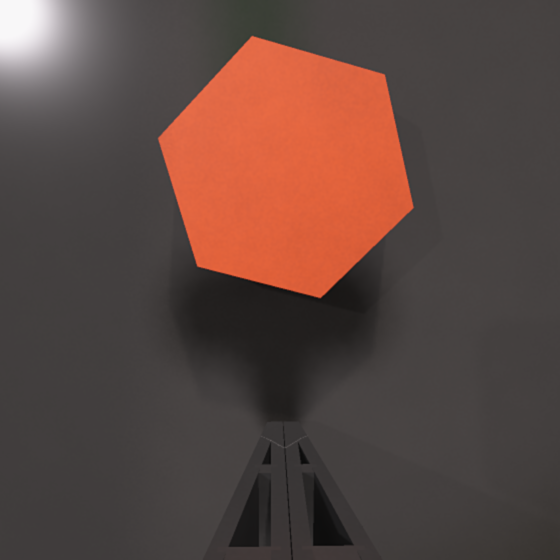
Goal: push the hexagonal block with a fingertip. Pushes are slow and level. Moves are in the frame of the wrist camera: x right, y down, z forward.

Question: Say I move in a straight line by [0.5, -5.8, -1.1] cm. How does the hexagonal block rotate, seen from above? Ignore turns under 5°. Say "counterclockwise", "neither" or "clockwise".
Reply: counterclockwise
